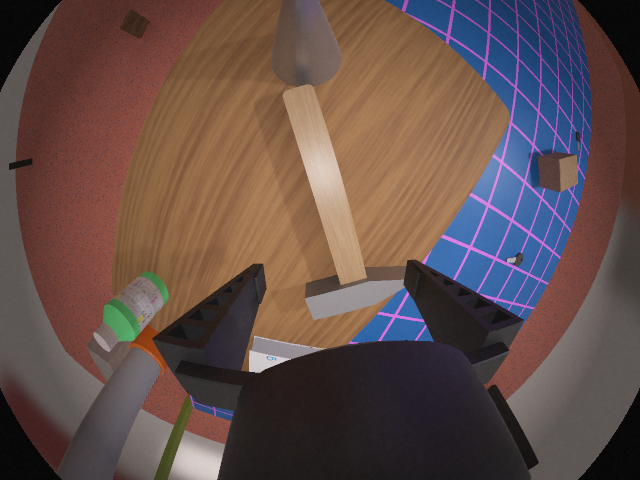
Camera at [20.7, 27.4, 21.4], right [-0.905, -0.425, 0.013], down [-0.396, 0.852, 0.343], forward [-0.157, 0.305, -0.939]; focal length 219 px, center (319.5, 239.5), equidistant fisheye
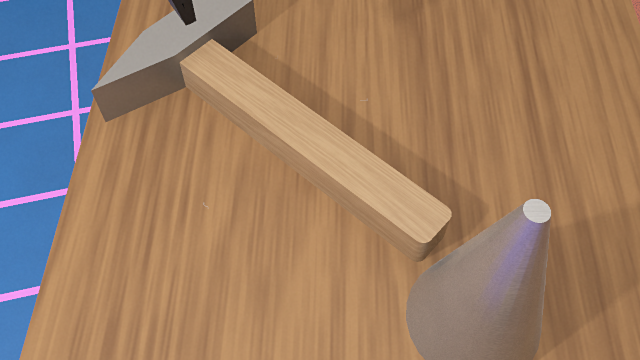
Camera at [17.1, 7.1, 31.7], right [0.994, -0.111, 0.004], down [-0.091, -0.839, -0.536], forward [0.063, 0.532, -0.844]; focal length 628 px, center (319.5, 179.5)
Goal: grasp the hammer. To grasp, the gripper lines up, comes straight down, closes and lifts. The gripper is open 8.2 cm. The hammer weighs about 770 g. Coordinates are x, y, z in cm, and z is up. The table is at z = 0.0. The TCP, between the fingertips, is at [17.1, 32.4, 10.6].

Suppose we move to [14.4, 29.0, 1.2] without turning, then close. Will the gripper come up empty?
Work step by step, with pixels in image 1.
Open fingertips: [327, 207] and [409, 208]
Their height above the table: 1.2 cm
Way in: a finger hits the hammer at [327, 201].
Answer: Yes.

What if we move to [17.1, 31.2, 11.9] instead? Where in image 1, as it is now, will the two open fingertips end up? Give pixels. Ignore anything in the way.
[267, 270] and [425, 265]

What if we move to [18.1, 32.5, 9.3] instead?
[256, 260] and [386, 257]

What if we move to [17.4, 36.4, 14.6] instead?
[226, 365] and [382, 366]

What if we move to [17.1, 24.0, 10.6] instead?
[328, 133] and [470, 148]

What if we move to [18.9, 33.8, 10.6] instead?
[232, 282] and [369, 281]

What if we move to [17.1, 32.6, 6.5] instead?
[276, 250] and [384, 248]

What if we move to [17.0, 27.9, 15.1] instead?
[285, 232] and [499, 230]

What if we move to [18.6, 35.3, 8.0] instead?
[242, 281] and [354, 281]
